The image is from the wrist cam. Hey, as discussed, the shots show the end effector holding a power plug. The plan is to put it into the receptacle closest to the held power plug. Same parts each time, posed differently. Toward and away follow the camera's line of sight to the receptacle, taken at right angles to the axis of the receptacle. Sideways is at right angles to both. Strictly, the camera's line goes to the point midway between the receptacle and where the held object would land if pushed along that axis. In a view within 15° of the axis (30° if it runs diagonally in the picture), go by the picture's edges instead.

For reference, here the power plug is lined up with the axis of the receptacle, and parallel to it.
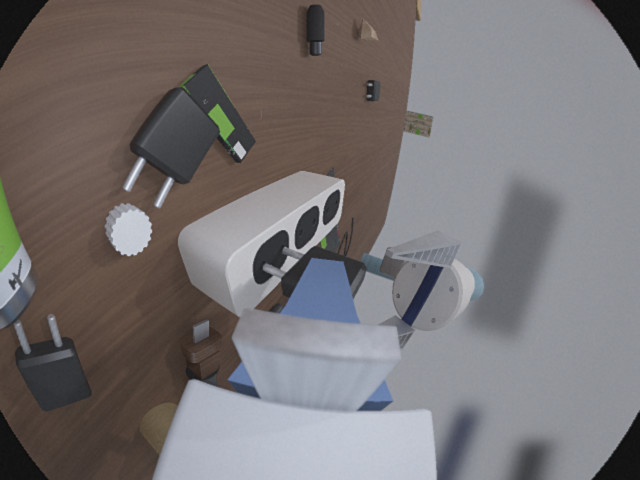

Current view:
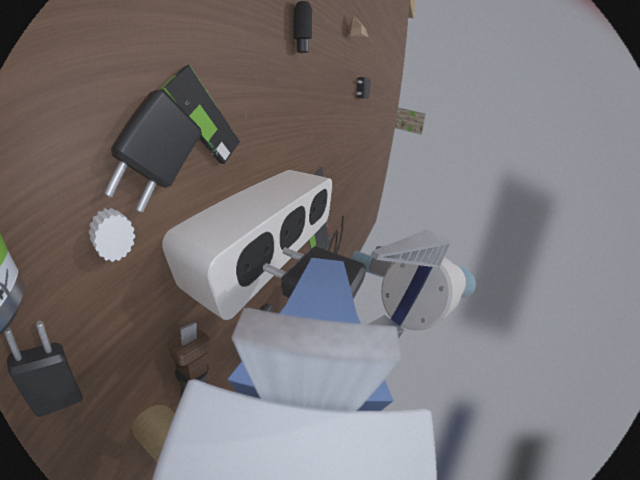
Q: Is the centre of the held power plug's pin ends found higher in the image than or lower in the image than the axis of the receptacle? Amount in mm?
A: 4.7 mm higher
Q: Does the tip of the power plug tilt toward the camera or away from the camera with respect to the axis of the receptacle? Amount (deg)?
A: 2° away
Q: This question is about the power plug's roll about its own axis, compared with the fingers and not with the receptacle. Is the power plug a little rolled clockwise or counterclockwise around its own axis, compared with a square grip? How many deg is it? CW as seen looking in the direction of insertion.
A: 1° clockwise
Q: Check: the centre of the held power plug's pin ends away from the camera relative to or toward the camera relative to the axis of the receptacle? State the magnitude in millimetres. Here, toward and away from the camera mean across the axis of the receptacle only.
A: 4.6 mm away
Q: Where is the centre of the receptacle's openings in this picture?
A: (257, 259)

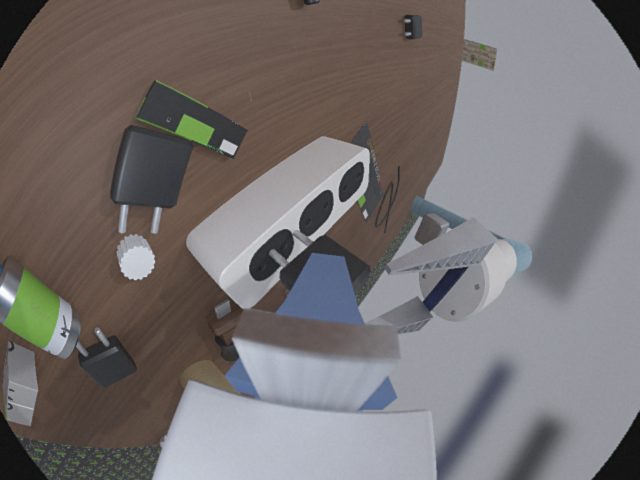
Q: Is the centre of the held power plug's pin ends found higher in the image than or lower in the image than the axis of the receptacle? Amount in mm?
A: 10.4 mm higher
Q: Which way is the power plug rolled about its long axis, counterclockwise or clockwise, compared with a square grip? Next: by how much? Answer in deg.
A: 19° counterclockwise
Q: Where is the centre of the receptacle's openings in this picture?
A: (273, 255)

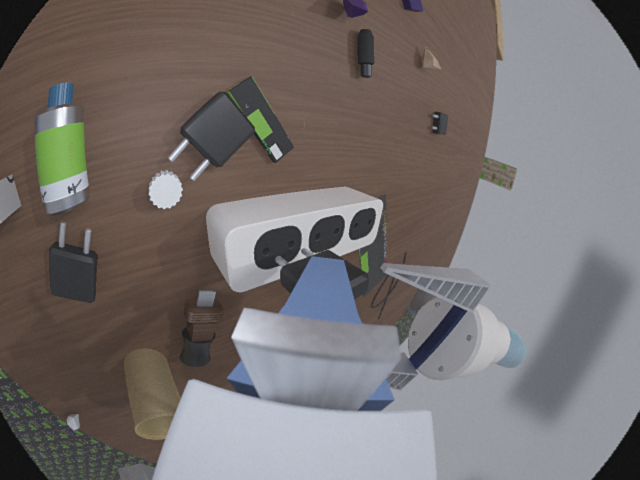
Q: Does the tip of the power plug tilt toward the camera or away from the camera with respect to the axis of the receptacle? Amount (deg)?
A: 4° away
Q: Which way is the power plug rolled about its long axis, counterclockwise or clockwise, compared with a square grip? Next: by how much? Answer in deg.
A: 3° clockwise
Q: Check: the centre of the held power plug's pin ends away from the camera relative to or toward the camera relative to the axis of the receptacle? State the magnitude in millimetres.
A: 5.3 mm away
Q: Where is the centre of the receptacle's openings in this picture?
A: (279, 248)

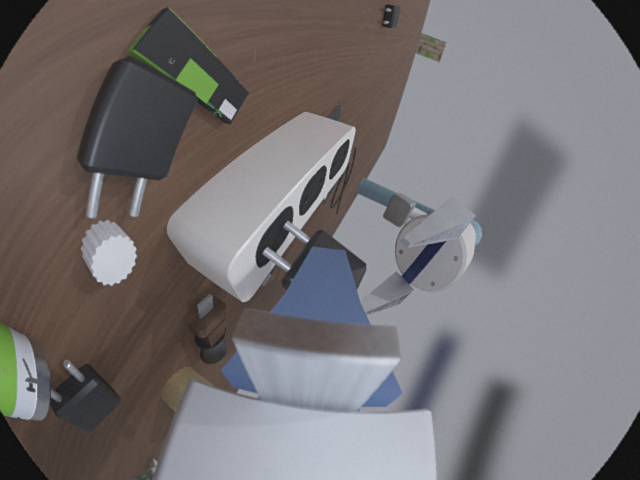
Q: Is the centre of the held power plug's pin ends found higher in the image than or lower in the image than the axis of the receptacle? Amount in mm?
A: 0.2 mm higher
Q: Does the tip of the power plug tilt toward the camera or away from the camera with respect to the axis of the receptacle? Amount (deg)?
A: 19° toward
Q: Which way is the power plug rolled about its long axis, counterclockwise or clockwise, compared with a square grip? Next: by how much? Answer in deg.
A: 23° counterclockwise
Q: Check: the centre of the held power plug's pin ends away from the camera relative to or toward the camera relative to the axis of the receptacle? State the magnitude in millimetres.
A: 4.5 mm toward
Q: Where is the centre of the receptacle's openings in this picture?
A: (276, 237)
